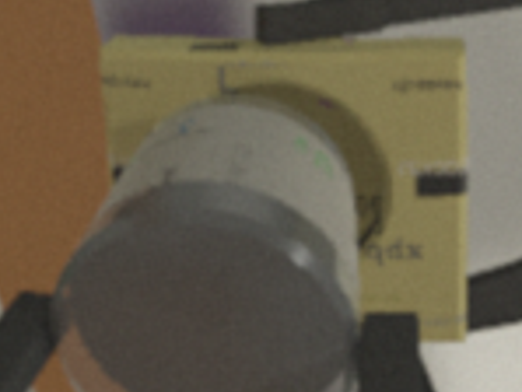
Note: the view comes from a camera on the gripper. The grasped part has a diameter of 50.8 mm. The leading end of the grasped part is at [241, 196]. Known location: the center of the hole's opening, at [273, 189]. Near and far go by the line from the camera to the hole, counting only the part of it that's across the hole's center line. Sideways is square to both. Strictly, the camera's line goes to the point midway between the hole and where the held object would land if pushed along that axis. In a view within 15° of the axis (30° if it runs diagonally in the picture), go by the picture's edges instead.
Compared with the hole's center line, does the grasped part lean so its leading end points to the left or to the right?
Left
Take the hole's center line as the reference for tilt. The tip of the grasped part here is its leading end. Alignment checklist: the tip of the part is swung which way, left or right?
left
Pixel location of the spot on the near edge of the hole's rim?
[312, 94]
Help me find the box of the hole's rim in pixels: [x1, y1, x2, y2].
[166, 86, 383, 284]
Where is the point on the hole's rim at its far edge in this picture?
[238, 276]
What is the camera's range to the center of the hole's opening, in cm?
21.9 cm
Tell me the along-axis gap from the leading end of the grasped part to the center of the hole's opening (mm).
9.1
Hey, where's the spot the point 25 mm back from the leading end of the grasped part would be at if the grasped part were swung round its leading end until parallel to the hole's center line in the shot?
[220, 242]
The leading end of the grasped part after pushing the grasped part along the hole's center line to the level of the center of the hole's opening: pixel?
[247, 182]
